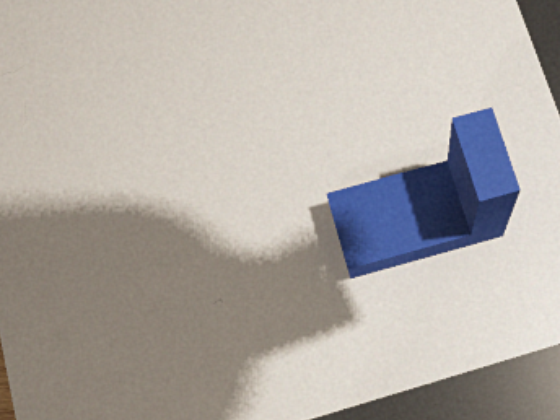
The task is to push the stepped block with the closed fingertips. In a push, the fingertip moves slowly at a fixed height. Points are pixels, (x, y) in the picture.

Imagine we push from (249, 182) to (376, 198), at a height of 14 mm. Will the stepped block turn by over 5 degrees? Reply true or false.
false
